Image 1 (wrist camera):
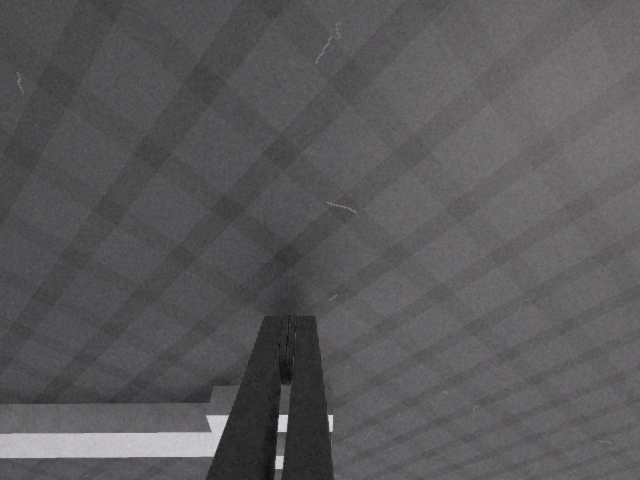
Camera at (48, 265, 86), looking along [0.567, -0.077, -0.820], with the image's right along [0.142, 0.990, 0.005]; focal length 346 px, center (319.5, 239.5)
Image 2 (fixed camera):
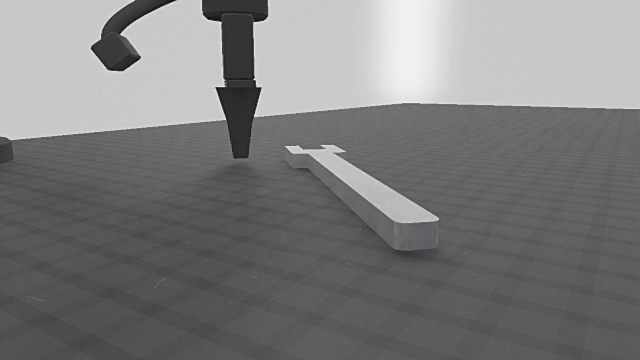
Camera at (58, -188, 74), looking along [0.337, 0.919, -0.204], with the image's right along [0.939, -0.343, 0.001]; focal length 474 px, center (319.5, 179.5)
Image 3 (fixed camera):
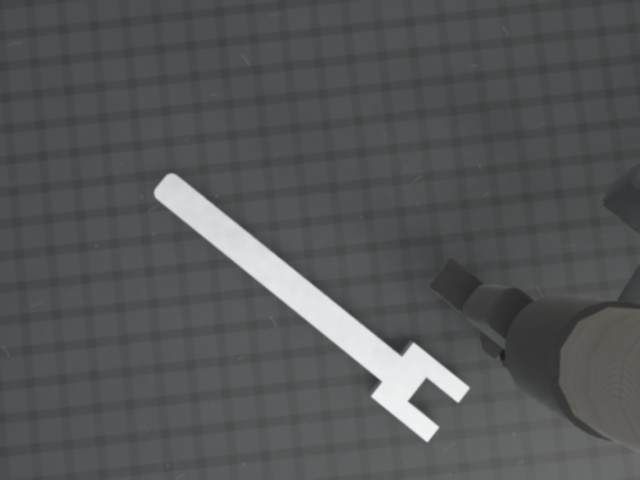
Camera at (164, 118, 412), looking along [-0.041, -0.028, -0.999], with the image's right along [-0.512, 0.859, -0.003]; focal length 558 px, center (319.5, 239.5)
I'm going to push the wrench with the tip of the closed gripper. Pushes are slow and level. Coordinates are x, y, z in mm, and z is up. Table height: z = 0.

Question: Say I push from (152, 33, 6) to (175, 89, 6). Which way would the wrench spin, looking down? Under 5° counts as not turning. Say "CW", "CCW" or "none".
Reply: none
